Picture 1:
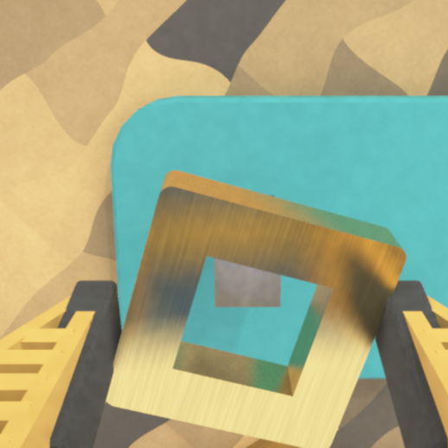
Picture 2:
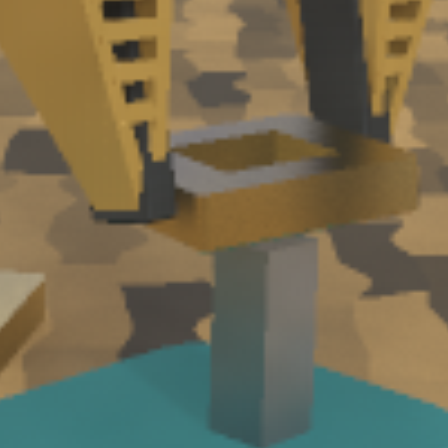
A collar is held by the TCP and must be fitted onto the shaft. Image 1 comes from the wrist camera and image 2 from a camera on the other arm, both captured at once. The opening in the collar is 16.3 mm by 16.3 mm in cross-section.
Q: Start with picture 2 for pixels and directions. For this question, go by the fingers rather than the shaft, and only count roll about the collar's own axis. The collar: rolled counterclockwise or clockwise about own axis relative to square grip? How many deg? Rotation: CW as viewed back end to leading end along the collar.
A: Clockwise, 17 deg

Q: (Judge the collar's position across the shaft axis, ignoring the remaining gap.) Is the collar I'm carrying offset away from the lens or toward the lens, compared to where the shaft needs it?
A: It's offset away from the lens.

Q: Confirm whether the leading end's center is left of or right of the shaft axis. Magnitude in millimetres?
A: Left, 1.8 mm

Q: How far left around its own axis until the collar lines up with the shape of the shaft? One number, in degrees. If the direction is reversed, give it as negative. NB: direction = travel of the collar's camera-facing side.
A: -17

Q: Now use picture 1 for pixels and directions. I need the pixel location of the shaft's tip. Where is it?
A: (247, 276)

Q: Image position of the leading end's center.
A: (249, 302)

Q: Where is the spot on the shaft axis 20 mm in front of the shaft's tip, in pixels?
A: (247, 345)

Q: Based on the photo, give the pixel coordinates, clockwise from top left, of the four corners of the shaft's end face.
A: (213, 245), (281, 245), (280, 307), (214, 307)

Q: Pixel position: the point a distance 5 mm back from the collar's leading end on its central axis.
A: (250, 320)

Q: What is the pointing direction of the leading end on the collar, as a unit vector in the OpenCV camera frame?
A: [-0.05, -0.32, 0.95]

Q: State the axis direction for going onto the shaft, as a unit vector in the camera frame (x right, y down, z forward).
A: [0.00, -0.27, 0.96]

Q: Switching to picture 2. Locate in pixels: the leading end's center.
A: (253, 204)

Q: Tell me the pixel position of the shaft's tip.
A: (266, 237)

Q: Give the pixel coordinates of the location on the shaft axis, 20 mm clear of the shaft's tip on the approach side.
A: (271, 83)

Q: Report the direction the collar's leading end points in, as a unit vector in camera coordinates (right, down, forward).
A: [0.01, 0.97, 0.23]

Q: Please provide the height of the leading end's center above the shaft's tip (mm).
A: 3.9 mm

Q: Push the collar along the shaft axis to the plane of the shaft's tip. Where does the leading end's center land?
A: (252, 234)

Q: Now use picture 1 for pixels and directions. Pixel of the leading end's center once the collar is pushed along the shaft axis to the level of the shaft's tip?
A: (249, 291)

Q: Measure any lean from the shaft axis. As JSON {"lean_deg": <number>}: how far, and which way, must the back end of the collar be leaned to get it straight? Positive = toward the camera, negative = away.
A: {"lean_deg": 3}
